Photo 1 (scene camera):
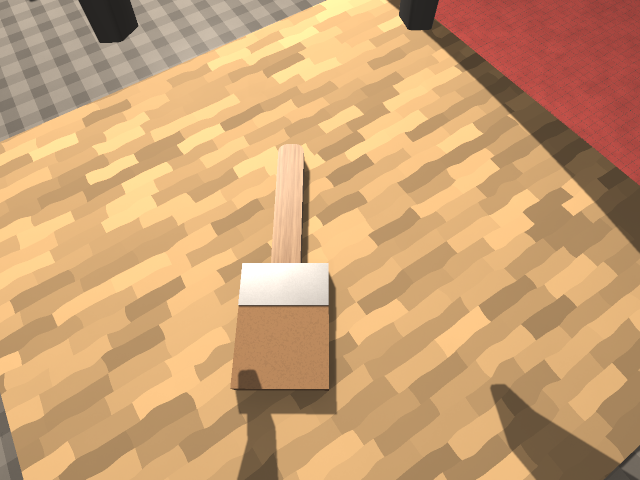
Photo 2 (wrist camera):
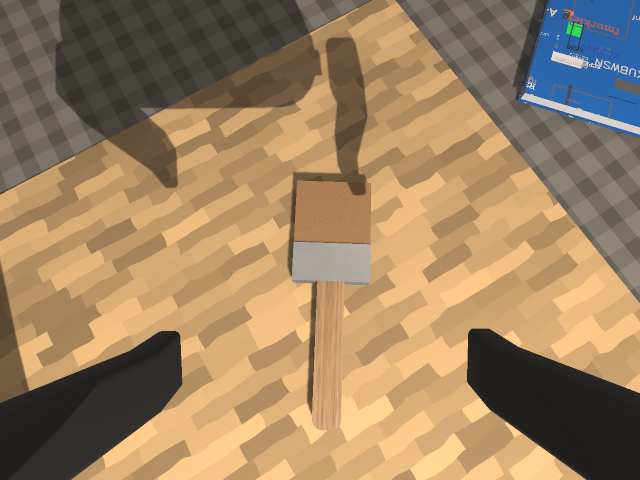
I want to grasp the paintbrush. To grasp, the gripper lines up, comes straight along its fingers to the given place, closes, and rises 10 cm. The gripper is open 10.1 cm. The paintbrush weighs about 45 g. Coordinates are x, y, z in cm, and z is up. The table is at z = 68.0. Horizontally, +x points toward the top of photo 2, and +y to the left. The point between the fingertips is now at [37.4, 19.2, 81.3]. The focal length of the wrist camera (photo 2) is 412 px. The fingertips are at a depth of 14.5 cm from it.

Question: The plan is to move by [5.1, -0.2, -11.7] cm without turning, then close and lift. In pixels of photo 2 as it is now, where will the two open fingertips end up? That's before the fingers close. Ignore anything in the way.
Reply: [250, 273] and [403, 271]

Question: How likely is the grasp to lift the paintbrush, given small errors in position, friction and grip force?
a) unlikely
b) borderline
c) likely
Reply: b

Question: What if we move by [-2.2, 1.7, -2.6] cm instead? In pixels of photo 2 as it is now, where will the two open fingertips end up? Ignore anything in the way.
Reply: [156, 415] and [407, 413]

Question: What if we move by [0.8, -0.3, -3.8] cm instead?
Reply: [217, 338] and [444, 336]
